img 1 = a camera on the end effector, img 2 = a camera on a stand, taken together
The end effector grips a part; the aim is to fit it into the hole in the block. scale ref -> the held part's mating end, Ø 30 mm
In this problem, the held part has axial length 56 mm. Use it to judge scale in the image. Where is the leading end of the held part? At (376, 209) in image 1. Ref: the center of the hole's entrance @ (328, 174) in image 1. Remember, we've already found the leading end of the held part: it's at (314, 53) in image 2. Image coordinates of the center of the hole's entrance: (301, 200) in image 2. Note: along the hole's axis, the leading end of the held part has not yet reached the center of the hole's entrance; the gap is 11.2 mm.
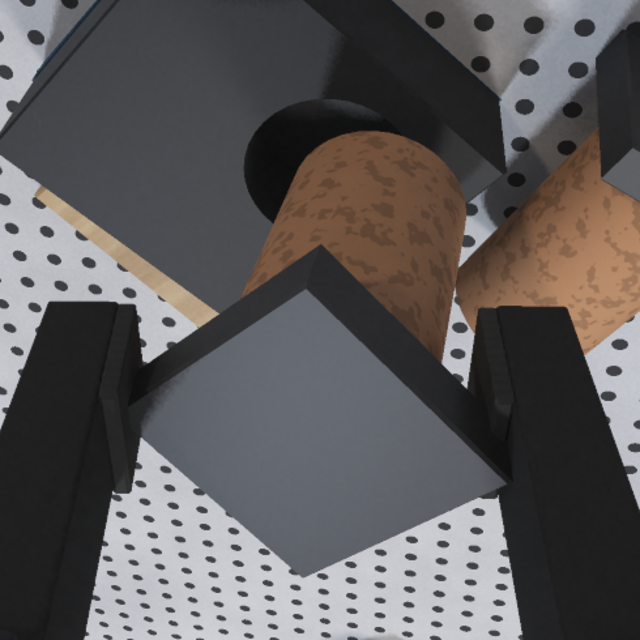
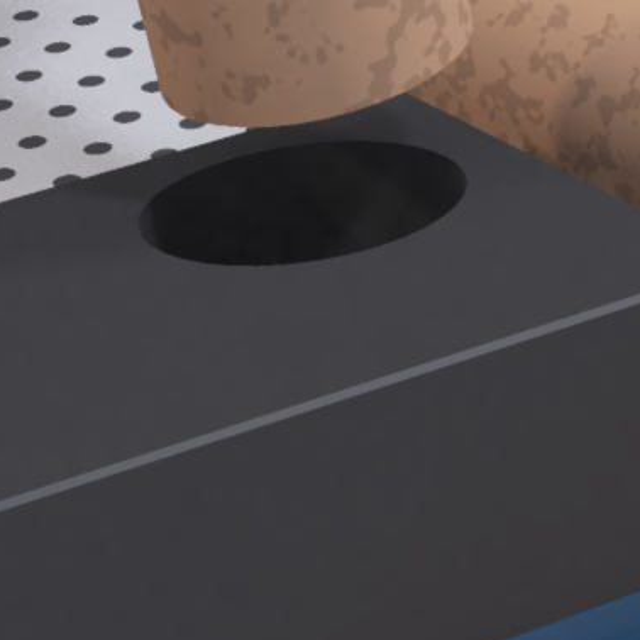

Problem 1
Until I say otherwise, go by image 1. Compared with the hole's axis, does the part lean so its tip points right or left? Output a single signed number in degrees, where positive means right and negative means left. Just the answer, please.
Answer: 7
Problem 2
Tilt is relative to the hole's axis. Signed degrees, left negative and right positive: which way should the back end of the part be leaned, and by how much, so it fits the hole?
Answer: +7°
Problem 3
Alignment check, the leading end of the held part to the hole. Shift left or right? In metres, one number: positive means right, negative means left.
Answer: -0.0089
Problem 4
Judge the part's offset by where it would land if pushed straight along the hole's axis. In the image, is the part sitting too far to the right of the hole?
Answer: Yes
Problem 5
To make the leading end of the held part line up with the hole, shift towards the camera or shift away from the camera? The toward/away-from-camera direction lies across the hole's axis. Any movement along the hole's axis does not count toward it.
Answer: away
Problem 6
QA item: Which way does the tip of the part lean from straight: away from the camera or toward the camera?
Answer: The tip leans 2° away from the camera.
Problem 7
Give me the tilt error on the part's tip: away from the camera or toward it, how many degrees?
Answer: Away from the camera, 2°
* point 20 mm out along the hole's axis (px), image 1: (319, 241)
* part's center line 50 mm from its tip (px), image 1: (314, 413)
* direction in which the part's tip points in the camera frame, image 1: [0.23, -0.53, 0.82]
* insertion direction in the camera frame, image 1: [0.11, -0.57, 0.81]
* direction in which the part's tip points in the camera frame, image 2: [0.23, 0.82, 0.52]
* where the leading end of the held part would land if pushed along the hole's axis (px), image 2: (329, 164)
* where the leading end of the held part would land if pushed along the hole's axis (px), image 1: (379, 173)
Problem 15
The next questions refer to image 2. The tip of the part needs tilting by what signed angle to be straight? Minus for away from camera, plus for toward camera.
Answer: +5°
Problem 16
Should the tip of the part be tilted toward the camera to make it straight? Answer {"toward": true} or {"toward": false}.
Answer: {"toward": true}
